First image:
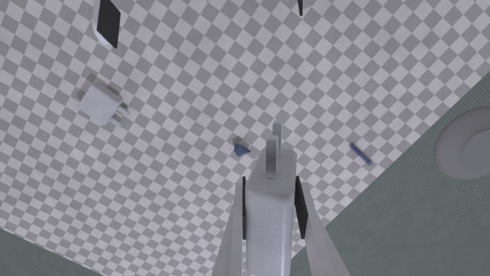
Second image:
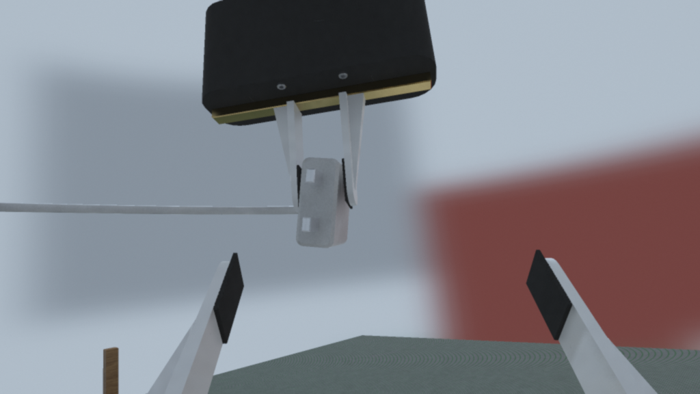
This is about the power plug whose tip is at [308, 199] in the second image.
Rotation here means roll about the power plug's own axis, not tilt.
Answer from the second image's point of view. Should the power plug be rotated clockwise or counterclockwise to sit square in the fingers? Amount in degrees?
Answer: 11.4 deg counterclockwise
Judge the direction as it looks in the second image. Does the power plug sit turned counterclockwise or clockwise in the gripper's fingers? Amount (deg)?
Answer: 11.4 deg clockwise
